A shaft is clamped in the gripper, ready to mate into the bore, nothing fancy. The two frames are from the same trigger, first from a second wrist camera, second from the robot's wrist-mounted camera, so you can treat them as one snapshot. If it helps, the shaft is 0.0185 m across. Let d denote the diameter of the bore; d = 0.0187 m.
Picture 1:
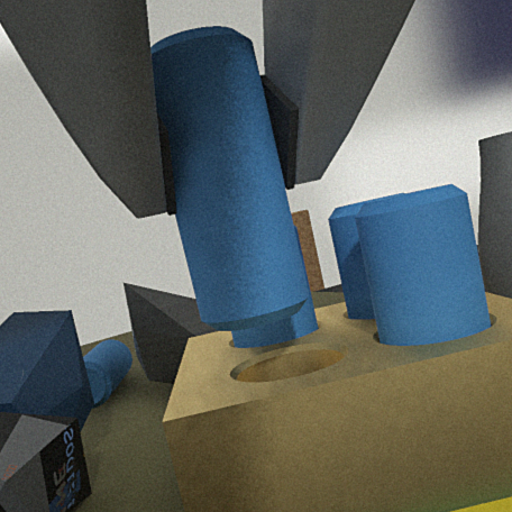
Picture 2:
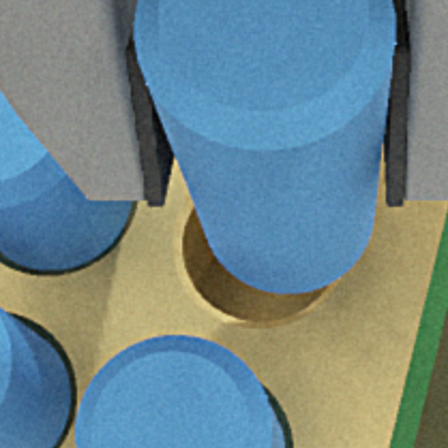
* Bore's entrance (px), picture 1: [288, 360]
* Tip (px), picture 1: [257, 318]
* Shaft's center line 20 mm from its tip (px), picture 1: [229, 200]
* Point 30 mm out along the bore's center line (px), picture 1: [249, 187]
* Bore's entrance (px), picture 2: [260, 242]
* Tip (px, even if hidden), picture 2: [289, 216]
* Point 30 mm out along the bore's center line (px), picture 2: [235, 146]
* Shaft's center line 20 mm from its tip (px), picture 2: [280, 148]
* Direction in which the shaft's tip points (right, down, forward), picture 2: [-0.01, 0.18, 0.98]
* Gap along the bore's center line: 8.6 mm
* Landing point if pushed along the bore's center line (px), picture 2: [292, 239]
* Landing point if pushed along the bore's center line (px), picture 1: [269, 367]
